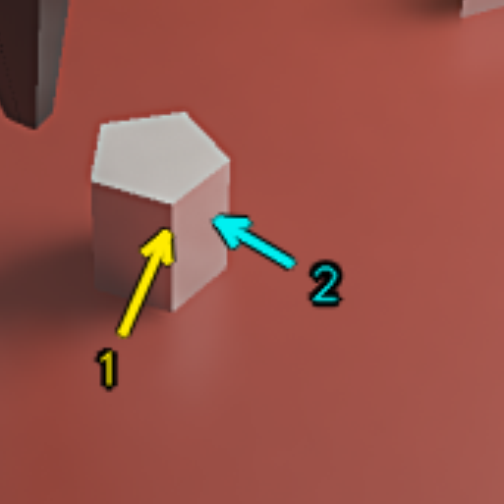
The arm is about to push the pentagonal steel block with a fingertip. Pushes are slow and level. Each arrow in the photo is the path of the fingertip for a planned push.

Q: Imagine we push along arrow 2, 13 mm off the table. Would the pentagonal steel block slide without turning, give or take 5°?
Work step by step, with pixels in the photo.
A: The push goes from (289, 262) to (219, 221).
In the photo, it goes mostly left.
The center of mass is at (156, 211). Projected to the push's height, it's at (156, 232).
The push's line passes above the center of mass.
Pushing left, above the center of mass, turns it counterclockwise.
Answer: No
